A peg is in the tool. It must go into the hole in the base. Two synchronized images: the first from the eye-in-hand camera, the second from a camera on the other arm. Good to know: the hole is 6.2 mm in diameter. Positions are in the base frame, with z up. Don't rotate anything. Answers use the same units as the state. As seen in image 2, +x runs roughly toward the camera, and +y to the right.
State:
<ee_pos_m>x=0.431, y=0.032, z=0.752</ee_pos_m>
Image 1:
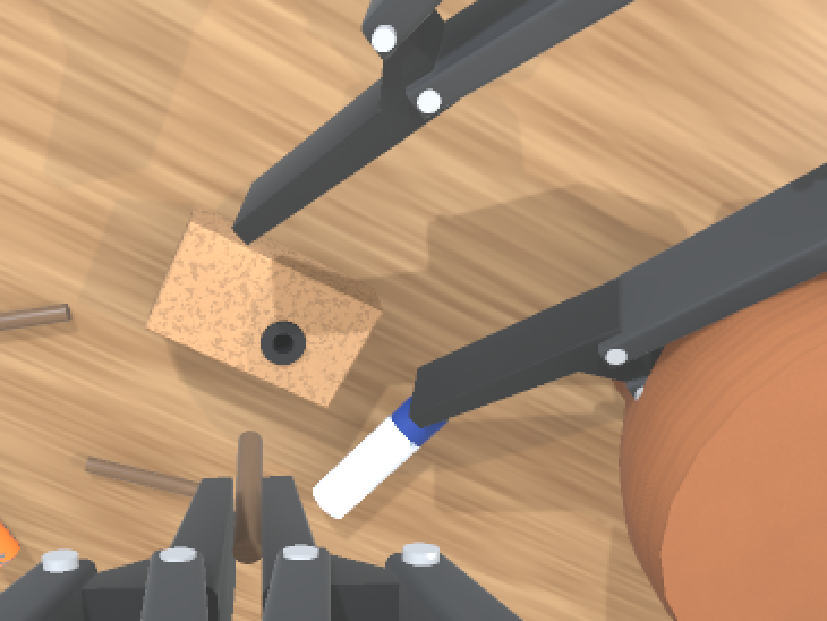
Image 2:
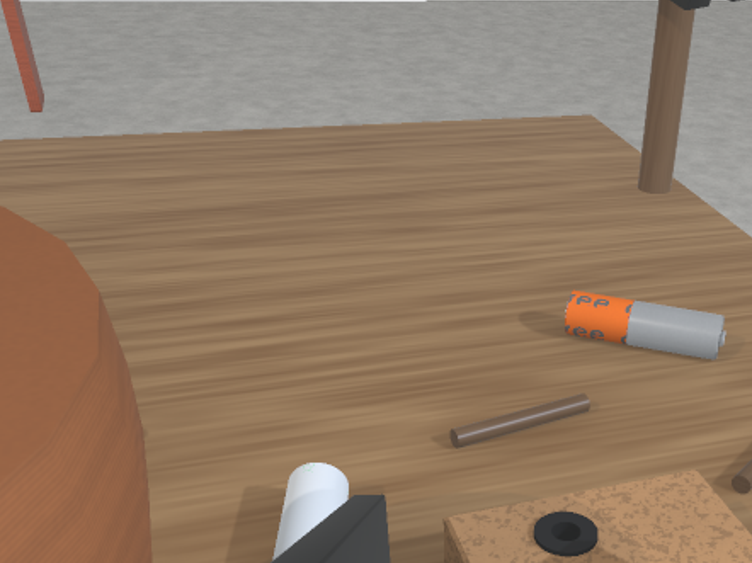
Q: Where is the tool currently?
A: x=0.431, y=0.032, z=0.752
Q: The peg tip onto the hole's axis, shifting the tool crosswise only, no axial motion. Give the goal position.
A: x=0.435, y=0.023, z=0.752
